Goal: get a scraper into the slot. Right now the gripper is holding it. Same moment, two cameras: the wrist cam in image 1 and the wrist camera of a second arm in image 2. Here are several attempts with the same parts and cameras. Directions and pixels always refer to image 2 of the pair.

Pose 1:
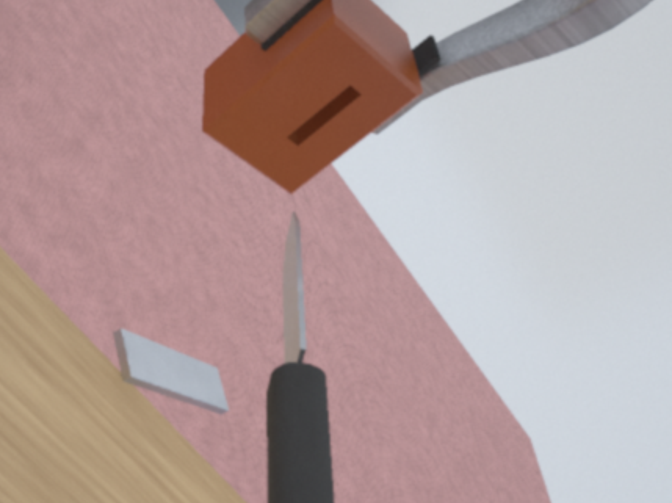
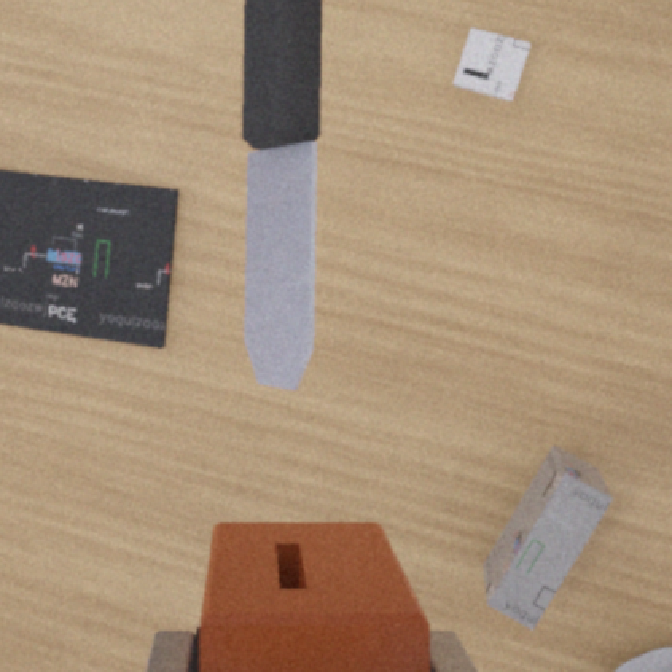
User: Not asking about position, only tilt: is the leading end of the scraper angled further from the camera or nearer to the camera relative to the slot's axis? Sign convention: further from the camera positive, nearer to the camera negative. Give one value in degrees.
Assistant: -1
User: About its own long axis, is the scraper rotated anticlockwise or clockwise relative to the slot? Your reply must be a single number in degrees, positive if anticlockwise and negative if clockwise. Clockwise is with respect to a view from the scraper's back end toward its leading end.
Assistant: 36

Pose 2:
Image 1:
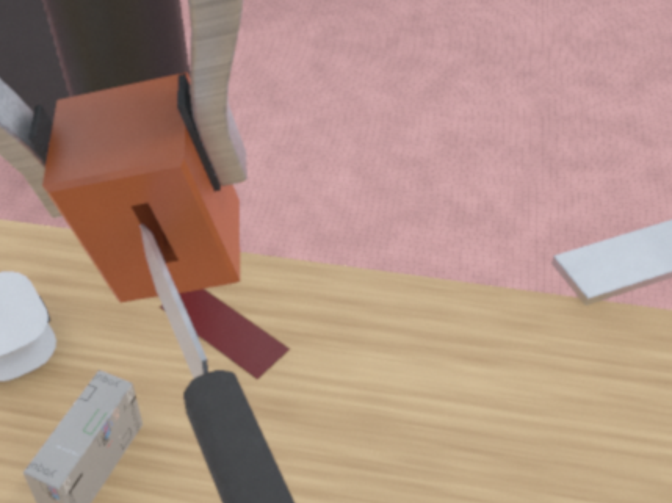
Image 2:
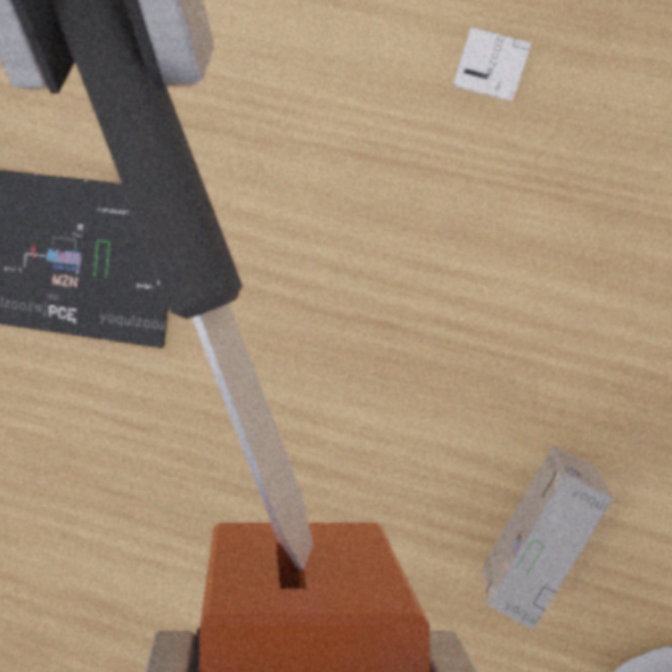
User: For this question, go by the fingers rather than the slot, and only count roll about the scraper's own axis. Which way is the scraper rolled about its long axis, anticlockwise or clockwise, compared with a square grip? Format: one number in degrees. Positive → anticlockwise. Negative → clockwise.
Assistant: 3
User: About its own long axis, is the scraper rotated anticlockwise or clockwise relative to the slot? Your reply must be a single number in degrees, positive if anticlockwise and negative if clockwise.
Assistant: -13

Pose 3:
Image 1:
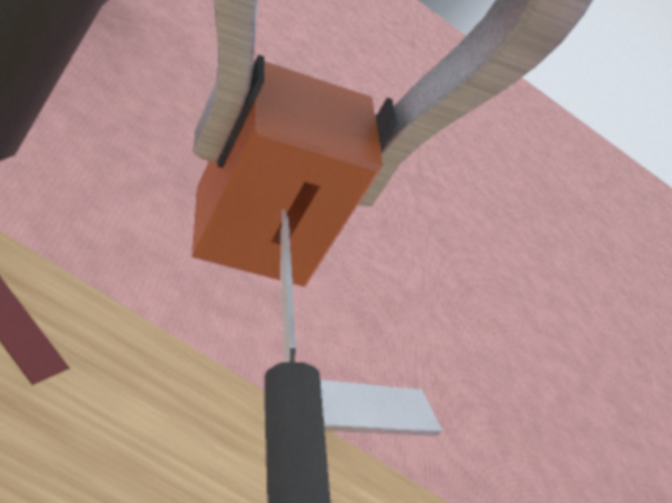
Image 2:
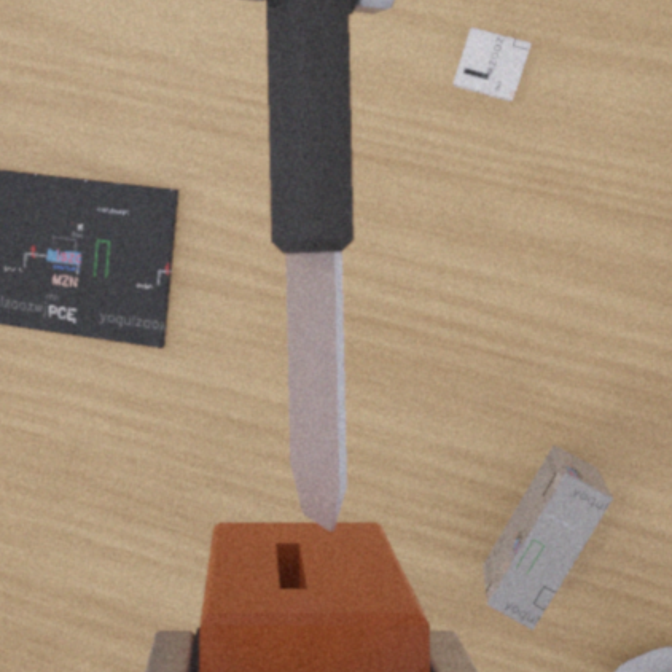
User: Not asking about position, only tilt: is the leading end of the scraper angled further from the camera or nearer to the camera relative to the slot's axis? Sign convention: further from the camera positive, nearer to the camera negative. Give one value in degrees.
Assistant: 0
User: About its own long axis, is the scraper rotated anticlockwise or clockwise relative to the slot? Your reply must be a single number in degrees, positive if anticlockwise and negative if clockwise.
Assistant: 21
